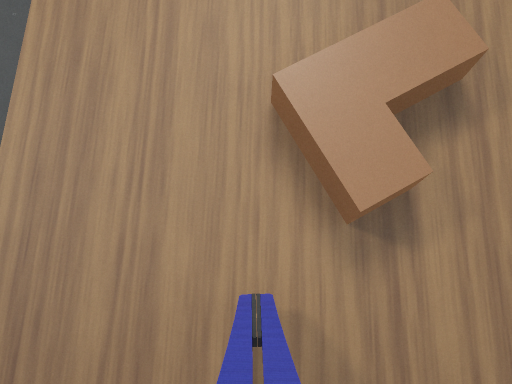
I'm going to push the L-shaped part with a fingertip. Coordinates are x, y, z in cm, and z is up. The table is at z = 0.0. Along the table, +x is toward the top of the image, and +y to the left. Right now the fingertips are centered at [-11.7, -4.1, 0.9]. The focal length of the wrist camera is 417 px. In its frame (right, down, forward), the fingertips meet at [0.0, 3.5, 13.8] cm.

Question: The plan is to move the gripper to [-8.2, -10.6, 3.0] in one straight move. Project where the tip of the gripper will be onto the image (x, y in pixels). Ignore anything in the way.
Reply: [471, 177]

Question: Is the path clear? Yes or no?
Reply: Yes
